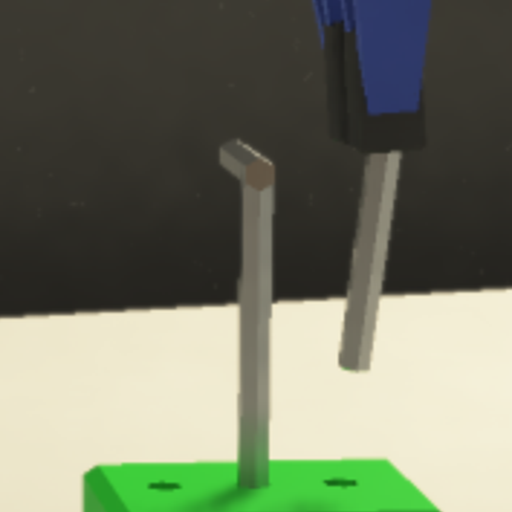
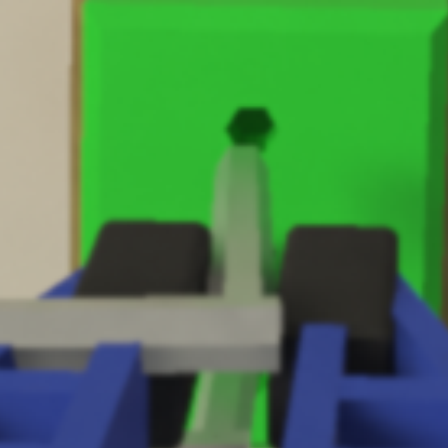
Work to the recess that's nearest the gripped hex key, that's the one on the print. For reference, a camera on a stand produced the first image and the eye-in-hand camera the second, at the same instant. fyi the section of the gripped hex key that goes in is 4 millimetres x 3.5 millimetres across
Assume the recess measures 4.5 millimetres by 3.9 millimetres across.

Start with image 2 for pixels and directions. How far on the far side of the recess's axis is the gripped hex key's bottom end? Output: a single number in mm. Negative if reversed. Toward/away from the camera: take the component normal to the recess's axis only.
-1
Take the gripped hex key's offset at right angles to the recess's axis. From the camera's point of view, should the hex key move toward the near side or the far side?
Toward the far side.
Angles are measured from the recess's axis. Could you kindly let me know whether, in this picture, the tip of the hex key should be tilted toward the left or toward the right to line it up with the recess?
The tip should be tilted toward the right.
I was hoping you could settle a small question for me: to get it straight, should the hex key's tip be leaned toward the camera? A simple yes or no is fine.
Yes
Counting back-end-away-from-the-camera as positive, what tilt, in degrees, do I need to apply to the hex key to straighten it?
7 degrees
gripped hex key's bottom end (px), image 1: (353, 368)
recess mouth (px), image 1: (340, 482)
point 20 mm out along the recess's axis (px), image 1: (343, 319)
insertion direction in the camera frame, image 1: [0.01, 0.99, 0.16]
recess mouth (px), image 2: (251, 129)
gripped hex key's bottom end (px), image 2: (242, 168)
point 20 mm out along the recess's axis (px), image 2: (236, 210)
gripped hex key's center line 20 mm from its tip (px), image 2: (242, 231)
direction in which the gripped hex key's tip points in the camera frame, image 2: [-0.12, -0.02, 0.99]
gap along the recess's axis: 14 mm
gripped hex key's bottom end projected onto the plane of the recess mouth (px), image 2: (252, 115)
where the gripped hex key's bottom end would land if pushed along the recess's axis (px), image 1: (351, 482)
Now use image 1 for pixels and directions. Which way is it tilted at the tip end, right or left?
left
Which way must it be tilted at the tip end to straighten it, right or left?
right
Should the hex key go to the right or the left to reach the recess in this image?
The left
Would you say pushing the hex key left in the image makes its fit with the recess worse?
No
